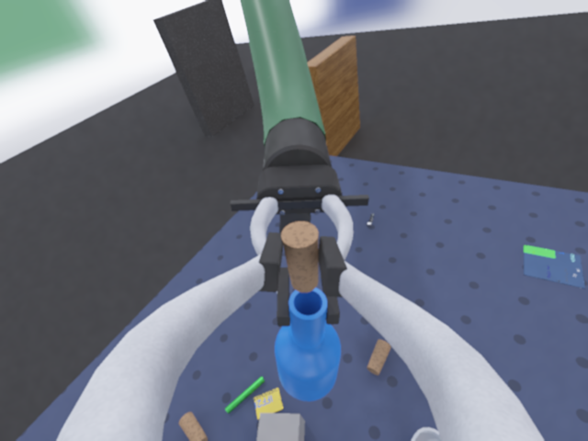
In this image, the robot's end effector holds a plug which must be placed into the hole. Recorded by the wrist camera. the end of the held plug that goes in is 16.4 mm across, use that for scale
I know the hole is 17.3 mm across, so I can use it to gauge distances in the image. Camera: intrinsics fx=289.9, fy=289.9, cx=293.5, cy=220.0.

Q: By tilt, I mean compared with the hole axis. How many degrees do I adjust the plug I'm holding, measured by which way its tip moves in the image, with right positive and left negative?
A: -3.4°

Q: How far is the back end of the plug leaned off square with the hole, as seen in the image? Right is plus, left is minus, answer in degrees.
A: -3.4°

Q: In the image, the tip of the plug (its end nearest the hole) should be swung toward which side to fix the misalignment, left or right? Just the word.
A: left

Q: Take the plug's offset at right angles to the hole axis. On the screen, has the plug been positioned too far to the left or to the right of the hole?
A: It has been positioned too far to the left.
